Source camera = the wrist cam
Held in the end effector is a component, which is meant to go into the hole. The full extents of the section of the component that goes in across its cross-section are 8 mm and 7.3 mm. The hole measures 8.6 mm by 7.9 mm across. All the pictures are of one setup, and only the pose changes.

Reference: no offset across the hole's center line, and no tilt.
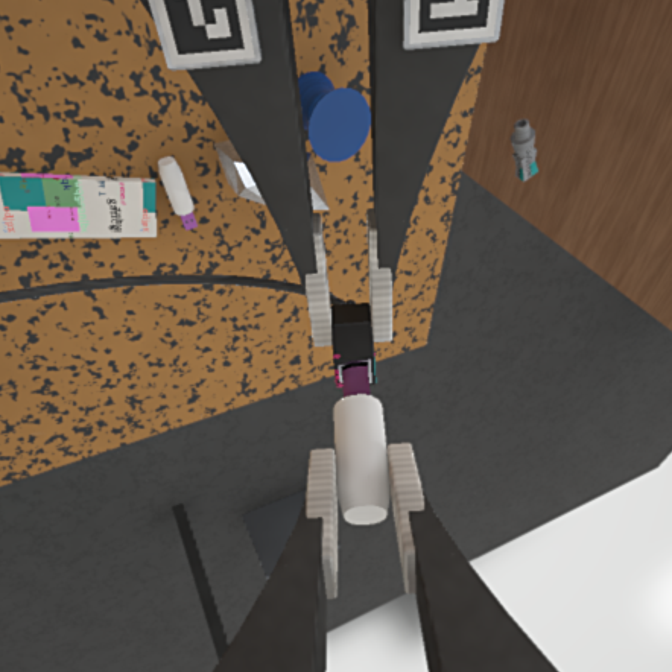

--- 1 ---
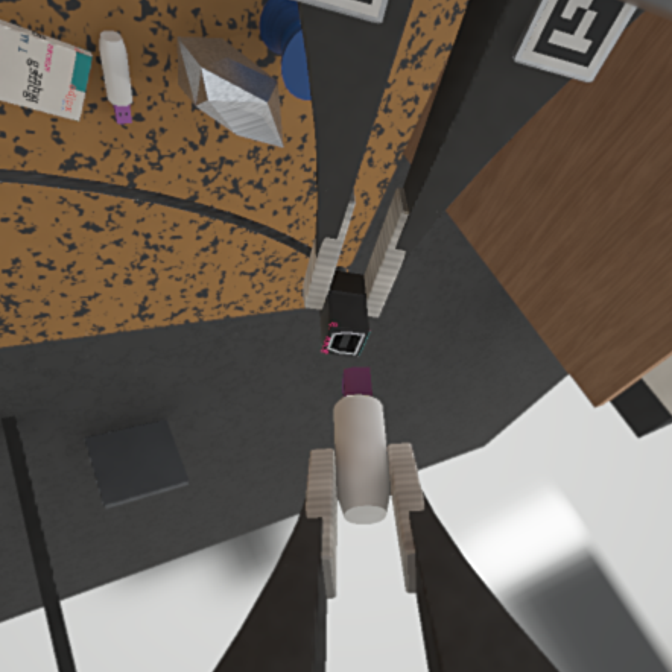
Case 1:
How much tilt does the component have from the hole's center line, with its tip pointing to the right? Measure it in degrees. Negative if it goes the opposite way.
0
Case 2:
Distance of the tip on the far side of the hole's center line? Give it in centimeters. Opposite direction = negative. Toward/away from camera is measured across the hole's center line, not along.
0.22
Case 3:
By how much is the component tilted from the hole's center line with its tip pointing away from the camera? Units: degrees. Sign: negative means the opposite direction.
7
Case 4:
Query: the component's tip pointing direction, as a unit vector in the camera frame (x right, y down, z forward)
[-0.04, -0.78, 0.62]
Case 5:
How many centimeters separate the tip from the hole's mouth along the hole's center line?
1.04 cm

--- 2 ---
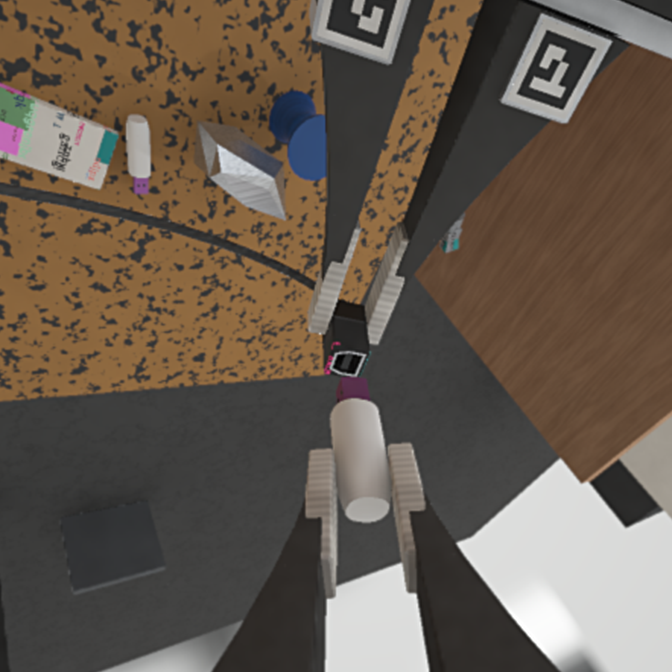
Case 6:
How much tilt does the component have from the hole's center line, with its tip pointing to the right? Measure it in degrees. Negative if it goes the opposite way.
-2
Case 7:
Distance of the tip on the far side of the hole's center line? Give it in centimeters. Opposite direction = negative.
-0.13
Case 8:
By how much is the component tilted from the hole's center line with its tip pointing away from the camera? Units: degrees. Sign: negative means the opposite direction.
5
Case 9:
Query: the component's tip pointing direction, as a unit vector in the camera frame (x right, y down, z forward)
[-0.08, -0.68, 0.73]
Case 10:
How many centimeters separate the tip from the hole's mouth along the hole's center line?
1.10 cm

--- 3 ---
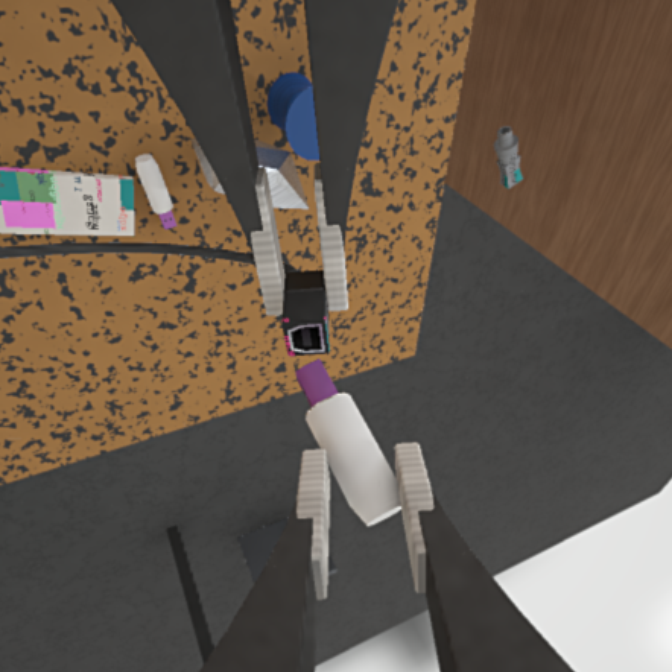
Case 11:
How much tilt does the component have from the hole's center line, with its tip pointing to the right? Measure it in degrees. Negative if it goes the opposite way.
-26
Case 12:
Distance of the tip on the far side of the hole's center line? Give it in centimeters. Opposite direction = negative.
0.44
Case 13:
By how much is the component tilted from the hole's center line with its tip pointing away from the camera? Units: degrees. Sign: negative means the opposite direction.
-17
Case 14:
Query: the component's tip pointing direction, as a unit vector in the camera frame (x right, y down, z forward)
[-0.45, -0.83, 0.33]
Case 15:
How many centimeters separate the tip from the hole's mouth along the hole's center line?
0.76 cm

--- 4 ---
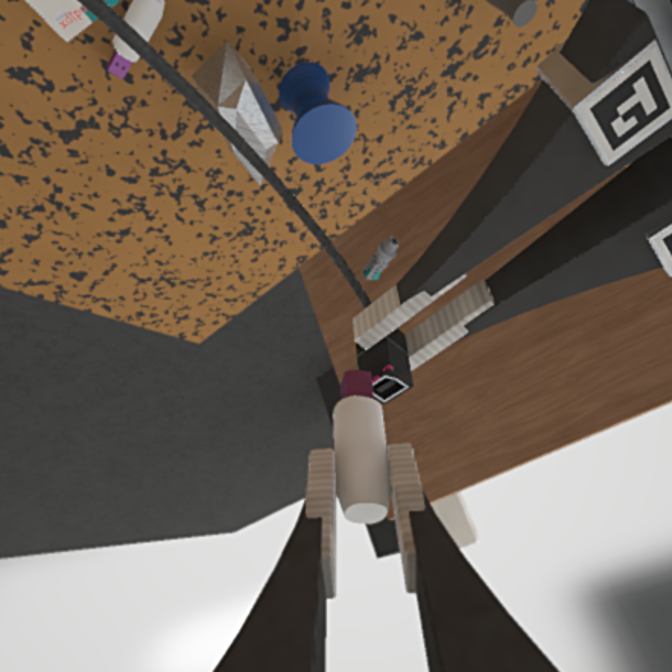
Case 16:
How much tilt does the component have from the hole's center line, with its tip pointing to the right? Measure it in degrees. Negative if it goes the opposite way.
0
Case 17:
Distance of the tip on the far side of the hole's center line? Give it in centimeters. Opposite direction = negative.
-0.83
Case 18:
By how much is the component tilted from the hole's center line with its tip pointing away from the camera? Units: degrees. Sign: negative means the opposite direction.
2
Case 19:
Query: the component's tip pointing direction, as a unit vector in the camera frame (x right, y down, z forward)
[-0.04, -0.75, 0.66]
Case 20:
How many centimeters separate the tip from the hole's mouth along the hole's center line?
0.25 cm

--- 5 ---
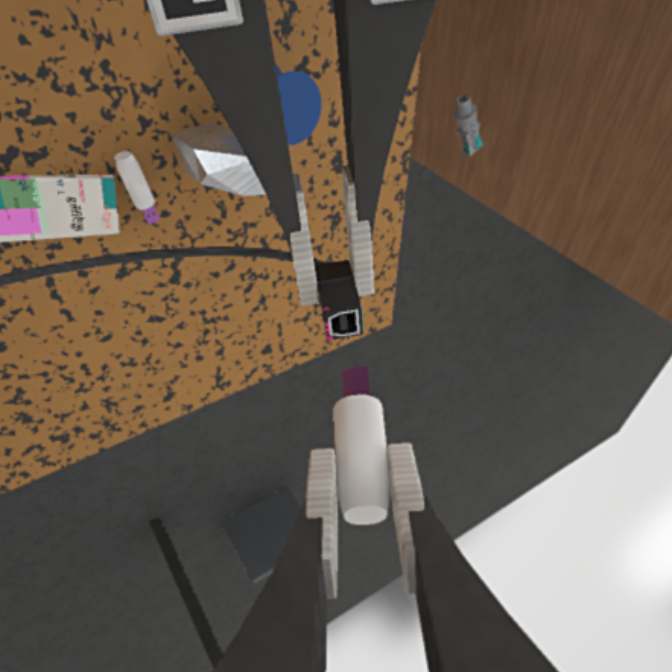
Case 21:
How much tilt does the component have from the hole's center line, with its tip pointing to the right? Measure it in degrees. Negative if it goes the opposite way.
7
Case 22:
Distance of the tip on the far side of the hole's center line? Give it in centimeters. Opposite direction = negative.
0.18
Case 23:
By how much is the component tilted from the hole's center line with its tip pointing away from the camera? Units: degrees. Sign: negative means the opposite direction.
1
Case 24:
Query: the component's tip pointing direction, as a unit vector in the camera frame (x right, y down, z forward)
[-0.04, -0.78, 0.62]
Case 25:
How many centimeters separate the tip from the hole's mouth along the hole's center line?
1.99 cm
